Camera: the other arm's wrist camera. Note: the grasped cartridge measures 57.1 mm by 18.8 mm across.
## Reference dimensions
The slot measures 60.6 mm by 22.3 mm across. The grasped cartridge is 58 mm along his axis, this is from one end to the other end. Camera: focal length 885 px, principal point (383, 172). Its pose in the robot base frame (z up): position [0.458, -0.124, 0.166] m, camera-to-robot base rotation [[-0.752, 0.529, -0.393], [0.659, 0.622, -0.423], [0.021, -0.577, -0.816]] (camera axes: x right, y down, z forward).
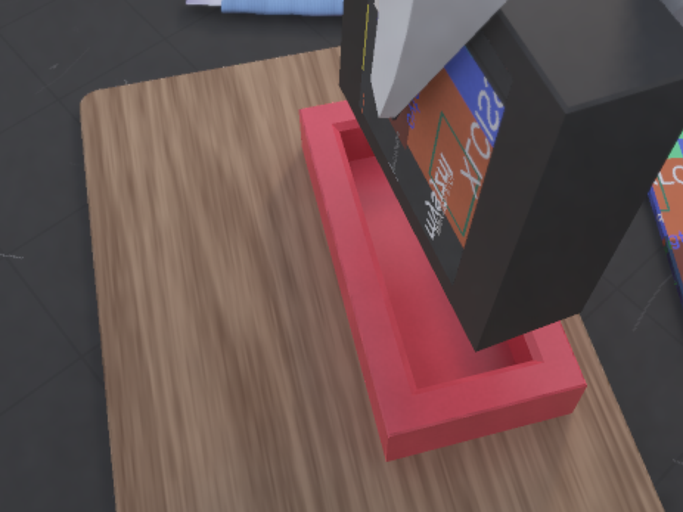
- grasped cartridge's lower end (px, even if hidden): (449, 191)
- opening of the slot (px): (428, 232)
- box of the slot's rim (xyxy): [339, 108, 534, 386]
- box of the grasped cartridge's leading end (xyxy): [341, 64, 576, 350]
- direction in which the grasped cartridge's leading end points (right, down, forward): [-0.08, 0.59, 0.81]
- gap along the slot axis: 25.1 mm
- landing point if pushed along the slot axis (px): (439, 263)
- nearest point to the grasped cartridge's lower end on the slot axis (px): (437, 158)
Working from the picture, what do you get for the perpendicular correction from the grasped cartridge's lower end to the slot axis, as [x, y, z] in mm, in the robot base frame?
[-3.1, -6.5, 0.0]
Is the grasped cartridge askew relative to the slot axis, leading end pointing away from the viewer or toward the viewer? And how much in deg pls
1° toward
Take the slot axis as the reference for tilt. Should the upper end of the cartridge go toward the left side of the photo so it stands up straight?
Yes
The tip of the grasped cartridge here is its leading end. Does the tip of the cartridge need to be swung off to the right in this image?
Yes.
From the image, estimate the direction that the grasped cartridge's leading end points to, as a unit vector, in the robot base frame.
[0.05, -0.03, -1.00]
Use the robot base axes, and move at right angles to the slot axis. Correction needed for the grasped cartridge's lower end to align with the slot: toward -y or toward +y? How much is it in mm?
6.5 mm -y
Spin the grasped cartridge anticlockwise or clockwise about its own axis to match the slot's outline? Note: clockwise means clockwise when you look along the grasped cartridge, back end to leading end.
clockwise
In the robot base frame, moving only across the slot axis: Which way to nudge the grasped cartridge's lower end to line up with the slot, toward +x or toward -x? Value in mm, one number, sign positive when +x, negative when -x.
-3.1
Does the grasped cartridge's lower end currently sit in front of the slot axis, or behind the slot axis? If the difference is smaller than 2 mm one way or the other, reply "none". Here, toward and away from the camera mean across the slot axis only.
in front
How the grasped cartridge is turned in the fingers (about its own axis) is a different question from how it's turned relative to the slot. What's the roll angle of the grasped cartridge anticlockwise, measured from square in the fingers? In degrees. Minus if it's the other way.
8
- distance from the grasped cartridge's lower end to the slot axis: 7.2 mm
